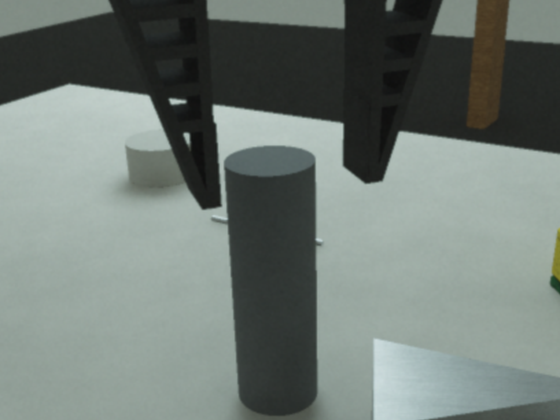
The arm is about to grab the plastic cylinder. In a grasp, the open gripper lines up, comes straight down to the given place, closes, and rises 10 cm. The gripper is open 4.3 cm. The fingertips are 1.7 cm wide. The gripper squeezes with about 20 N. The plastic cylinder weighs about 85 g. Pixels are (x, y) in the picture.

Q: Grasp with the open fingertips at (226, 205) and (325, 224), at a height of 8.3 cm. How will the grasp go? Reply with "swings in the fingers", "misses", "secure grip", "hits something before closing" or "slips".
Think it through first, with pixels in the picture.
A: Way in: clear.
The fingers overlap it by 2.2 cm from their tips.
Width at the pads: 3.3 cm
Once gripped, the pads press on it head-on.
Weight: about 85 g
Center of mass: (274, 284), 0.0 cm horizontally from the middle of where it's gripped
The pads can hold that.
Answer: secure grip
